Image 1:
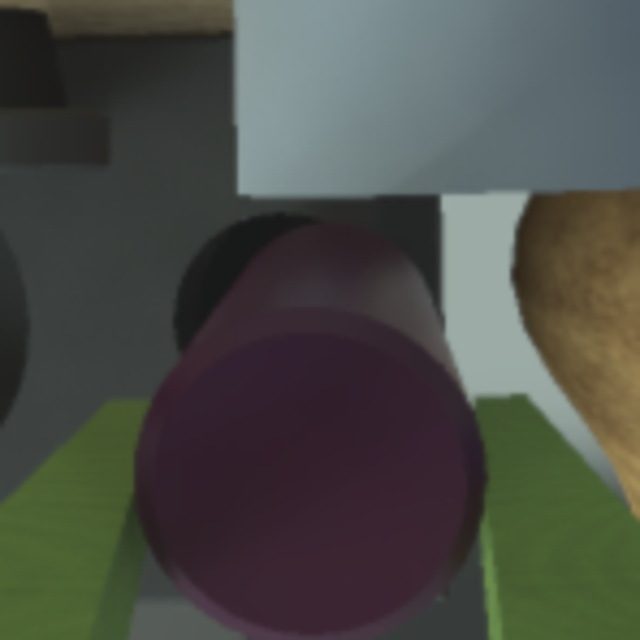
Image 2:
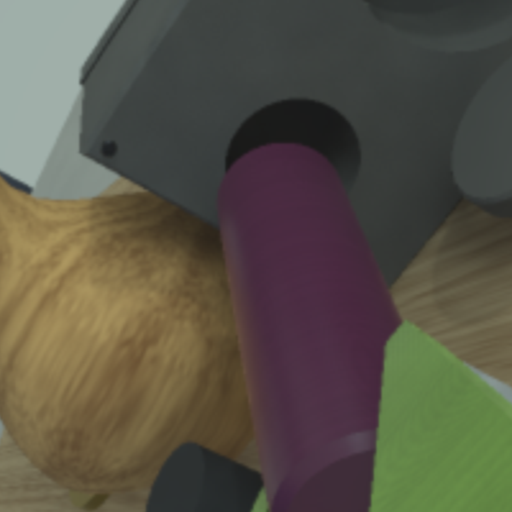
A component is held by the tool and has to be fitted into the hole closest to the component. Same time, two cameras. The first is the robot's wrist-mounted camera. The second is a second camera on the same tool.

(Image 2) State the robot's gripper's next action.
Shift the component 6.7 mm right and 4.9 mm to the near side. Then push it straight in.
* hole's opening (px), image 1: (281, 321)
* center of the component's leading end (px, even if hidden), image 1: (331, 322)
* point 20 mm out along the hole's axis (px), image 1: (272, 335)
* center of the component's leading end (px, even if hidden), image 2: (279, 198)
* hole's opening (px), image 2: (293, 163)
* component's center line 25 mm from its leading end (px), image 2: (293, 246)
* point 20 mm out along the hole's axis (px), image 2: (308, 197)
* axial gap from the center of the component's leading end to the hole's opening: 5.4 mm
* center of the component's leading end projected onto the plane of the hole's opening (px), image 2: (275, 188)
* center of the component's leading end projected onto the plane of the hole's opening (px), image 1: (333, 319)
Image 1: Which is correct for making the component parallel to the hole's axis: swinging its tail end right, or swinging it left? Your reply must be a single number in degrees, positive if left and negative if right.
1.2
